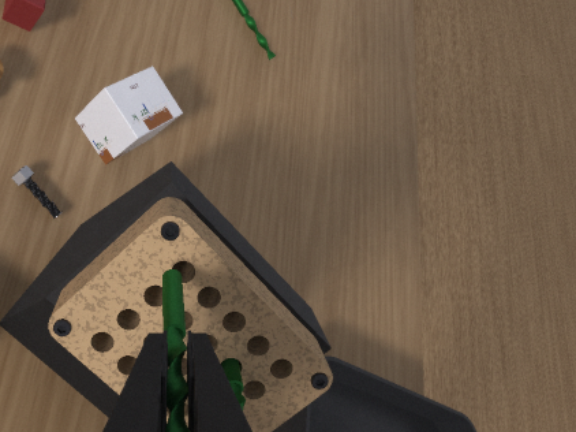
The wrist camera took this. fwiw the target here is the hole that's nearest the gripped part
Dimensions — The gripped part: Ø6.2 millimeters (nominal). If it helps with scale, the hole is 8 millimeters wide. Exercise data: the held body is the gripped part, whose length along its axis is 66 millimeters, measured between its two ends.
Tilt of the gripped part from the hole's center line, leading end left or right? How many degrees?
1.0° left

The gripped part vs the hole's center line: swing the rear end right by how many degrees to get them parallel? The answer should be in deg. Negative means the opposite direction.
-1.0

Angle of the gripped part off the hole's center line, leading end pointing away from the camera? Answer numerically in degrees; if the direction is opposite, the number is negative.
-8.4

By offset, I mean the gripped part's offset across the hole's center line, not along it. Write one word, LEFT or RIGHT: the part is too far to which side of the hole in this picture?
LEFT

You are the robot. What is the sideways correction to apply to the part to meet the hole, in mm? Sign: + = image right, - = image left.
+3.6 mm

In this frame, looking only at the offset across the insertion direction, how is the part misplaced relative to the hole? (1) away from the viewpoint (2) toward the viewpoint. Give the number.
2

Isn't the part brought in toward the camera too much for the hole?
Yes
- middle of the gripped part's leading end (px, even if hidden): (172,276)
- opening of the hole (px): (183,272)
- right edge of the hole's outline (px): (195,271)
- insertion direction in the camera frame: [-0.01, -0.35, 0.94]
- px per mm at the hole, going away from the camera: 2.8
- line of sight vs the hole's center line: 22.9°
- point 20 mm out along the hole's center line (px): (184,298)
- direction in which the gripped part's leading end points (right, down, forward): [-0.03, -0.48, 0.87]
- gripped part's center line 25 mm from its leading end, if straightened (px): (172,313)
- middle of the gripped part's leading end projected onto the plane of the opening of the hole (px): (172,265)
